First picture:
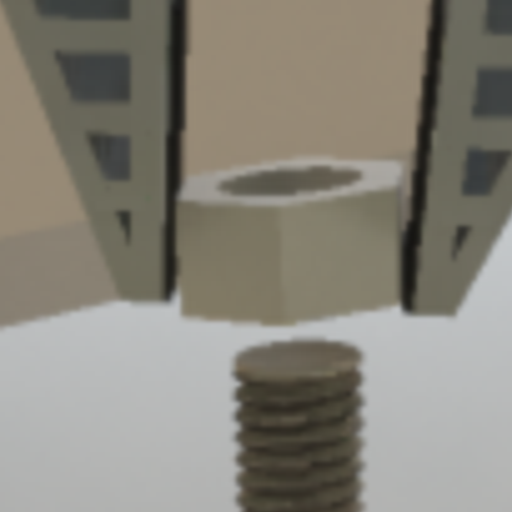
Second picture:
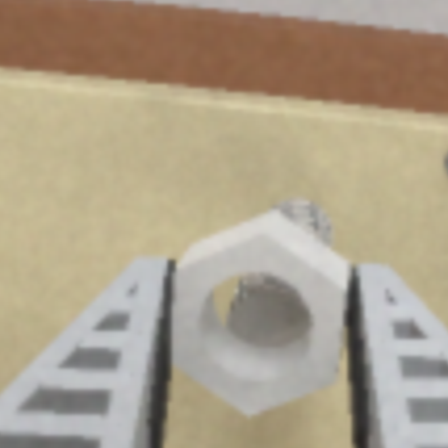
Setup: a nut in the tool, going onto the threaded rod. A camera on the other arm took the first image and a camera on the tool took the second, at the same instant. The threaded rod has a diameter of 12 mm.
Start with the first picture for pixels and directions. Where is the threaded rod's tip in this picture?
(297, 354)

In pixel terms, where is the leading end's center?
(294, 298)

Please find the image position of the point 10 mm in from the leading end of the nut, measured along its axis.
(290, 183)

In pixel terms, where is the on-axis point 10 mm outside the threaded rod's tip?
(295, 238)

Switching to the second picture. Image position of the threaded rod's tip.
(271, 332)

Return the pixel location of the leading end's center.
(266, 298)

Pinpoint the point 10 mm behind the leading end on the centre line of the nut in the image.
(256, 326)

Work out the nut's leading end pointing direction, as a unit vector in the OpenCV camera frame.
[0.02, -0.24, 0.97]

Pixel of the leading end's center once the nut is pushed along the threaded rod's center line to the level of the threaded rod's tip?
(269, 288)

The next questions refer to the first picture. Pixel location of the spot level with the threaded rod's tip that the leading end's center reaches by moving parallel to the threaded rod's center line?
(295, 339)

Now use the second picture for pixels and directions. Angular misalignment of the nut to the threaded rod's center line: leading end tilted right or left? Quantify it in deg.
Right, 1°

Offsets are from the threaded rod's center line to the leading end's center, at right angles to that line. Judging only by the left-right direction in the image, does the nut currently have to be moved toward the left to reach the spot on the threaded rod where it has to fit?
No

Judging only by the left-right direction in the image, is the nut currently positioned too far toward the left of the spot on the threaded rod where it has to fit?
Yes

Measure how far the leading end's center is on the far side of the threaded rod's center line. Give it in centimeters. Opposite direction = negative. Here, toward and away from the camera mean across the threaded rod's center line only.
-0.6

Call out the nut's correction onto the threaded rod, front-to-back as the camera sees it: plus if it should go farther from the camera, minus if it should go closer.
+6 mm
